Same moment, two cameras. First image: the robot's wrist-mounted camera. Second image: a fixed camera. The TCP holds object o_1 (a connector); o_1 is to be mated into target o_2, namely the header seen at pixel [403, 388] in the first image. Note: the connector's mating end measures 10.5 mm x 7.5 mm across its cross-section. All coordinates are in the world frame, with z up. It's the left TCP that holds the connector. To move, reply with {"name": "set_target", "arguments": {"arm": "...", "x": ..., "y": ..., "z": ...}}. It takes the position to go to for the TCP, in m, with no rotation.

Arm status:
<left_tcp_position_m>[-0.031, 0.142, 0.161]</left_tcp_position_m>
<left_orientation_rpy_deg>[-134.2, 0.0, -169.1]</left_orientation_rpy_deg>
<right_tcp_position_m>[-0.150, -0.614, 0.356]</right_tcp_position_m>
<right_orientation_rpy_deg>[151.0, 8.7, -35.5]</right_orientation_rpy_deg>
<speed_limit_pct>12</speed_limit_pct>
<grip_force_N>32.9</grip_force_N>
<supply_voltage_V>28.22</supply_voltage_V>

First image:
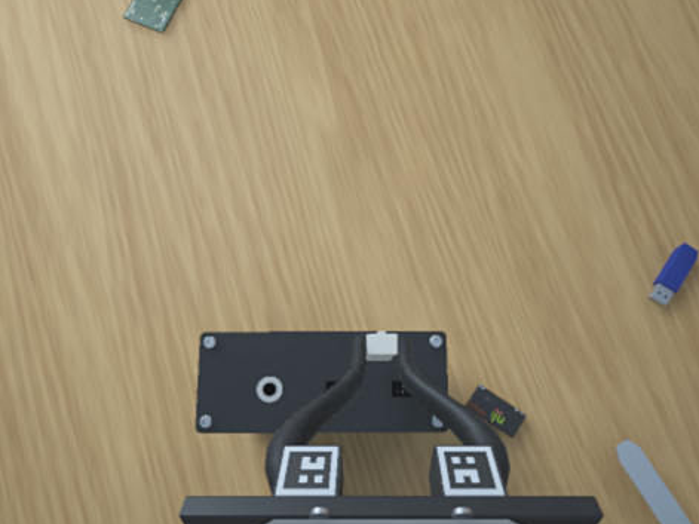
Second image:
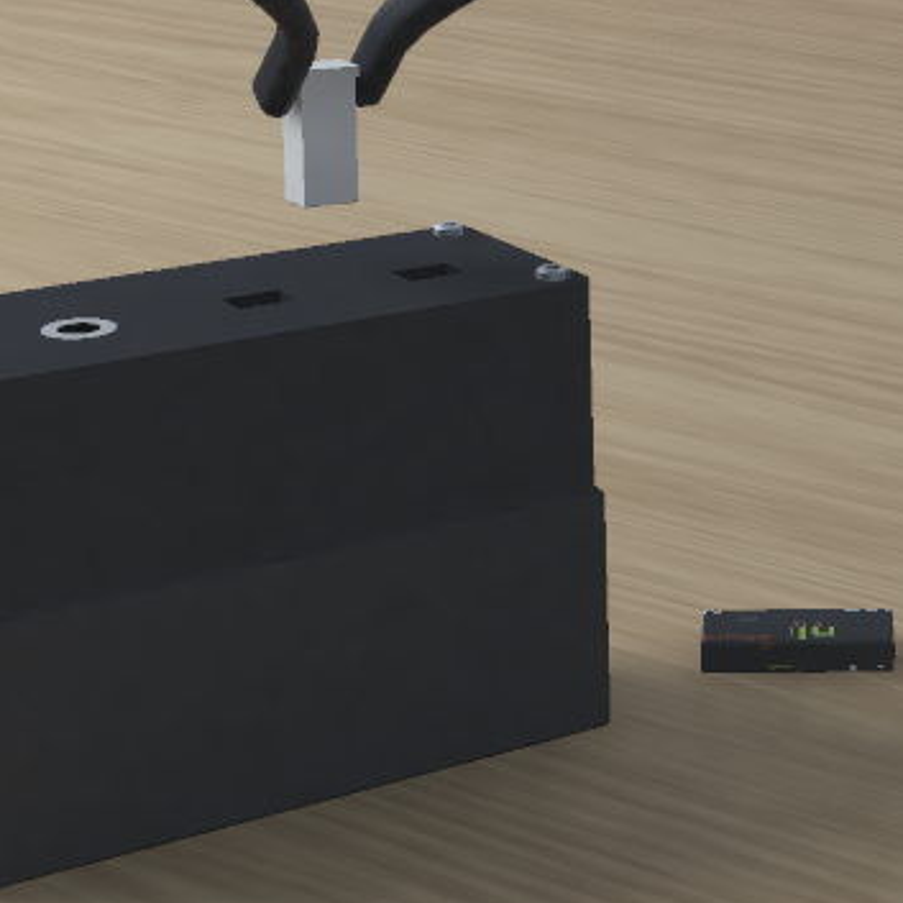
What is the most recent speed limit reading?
12%
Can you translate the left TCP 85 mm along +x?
{"name": "set_target", "arguments": {"arm": "left", "x": 0.054, "y": 0.142, "z": 0.161}}
